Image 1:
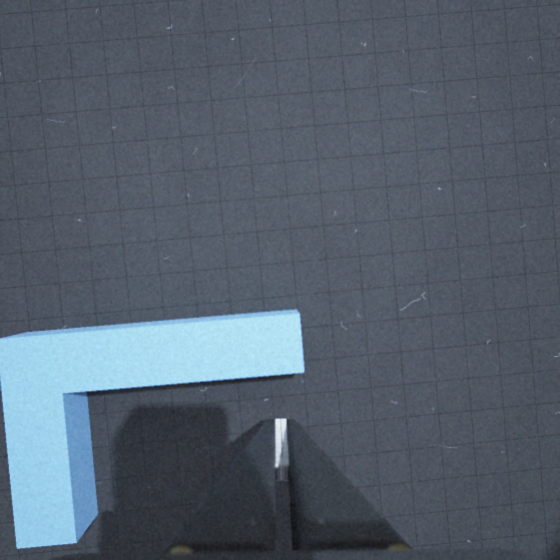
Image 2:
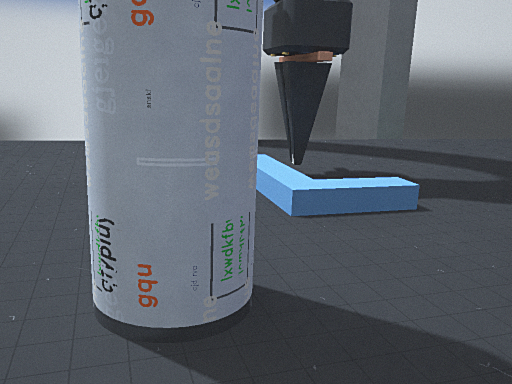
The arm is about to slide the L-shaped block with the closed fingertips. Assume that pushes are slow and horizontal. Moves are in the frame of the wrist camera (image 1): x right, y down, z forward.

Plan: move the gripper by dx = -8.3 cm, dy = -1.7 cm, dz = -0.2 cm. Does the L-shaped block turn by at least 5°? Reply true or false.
false

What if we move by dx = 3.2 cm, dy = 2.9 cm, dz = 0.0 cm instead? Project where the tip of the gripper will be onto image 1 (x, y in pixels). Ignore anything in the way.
(355, 492)

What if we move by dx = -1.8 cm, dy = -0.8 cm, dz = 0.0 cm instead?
(237, 405)

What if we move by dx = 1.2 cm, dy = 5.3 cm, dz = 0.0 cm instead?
(309, 550)
